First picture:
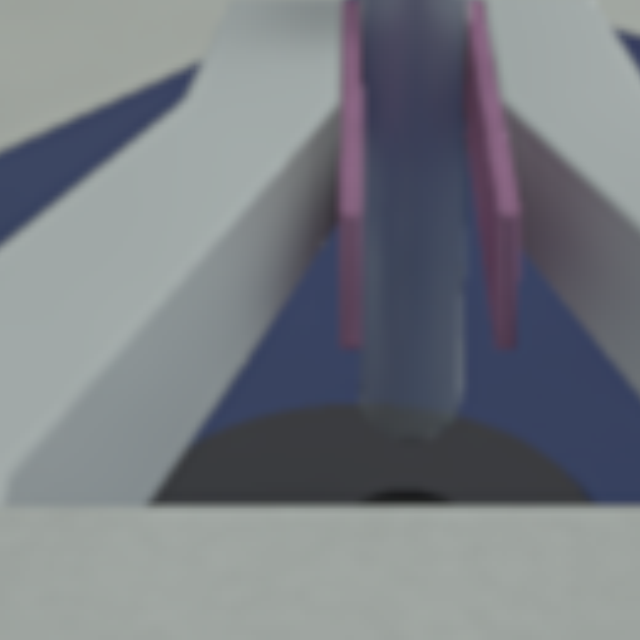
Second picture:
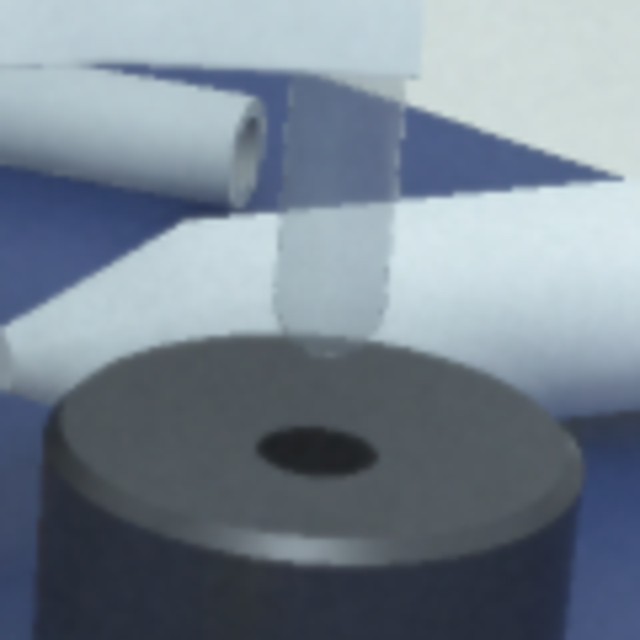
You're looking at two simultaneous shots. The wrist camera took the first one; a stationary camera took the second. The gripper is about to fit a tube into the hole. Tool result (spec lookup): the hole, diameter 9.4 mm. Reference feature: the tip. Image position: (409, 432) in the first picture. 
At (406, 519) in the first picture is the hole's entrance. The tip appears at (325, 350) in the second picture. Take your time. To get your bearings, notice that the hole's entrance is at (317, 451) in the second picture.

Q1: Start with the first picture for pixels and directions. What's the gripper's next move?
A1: It's lined up and straight, so slide it straight in.
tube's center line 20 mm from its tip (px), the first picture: (411, 212)
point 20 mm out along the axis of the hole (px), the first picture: (408, 306)
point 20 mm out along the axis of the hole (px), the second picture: (337, 203)
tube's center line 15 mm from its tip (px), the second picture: (341, 161)
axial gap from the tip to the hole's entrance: 0.83 cm
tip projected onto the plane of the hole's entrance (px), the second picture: (317, 452)
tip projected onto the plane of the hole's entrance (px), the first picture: (408, 519)
